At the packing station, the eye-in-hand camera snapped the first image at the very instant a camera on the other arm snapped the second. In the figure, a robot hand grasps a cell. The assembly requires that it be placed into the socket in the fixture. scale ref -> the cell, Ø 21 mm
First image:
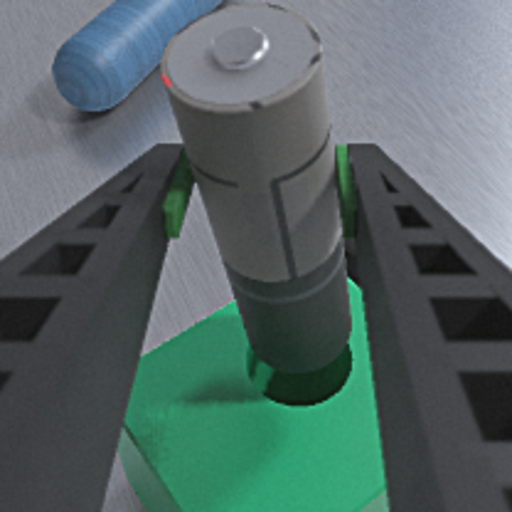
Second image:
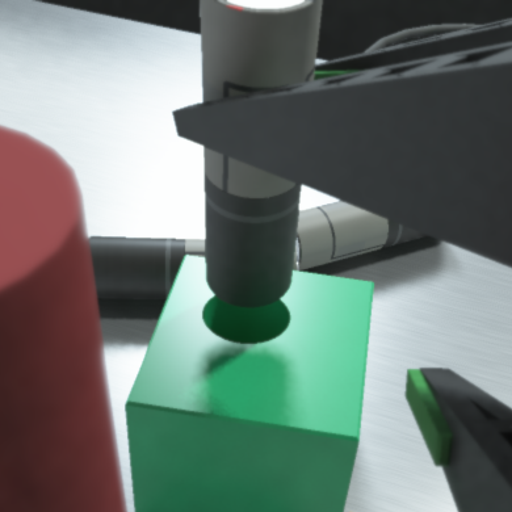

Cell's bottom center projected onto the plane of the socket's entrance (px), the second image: (246, 315)
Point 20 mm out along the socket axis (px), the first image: (299, 299)
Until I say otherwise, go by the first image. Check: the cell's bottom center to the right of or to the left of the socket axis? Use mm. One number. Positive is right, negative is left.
0.0
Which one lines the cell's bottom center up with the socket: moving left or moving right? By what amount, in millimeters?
0.0 mm
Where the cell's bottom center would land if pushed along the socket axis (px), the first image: (298, 358)
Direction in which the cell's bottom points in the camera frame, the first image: [0.11, 0.64, 0.76]
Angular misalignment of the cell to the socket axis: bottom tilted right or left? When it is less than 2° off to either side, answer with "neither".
Right
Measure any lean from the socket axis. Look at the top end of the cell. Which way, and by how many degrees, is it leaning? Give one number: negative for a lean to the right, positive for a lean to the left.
+6°
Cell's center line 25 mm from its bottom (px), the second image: (252, 193)
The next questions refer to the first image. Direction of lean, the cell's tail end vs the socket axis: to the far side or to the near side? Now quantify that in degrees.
Near side, 6°
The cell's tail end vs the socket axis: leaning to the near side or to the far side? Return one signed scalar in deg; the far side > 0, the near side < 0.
-6
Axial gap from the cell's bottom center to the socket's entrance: 11.8 mm
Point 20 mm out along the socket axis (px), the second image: (250, 248)
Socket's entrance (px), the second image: (246, 314)
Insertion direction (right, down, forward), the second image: [-0.06, 0.70, 0.71]
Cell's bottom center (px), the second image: (248, 276)
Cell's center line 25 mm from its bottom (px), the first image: (283, 253)
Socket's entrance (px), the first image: (298, 358)
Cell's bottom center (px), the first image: (299, 325)
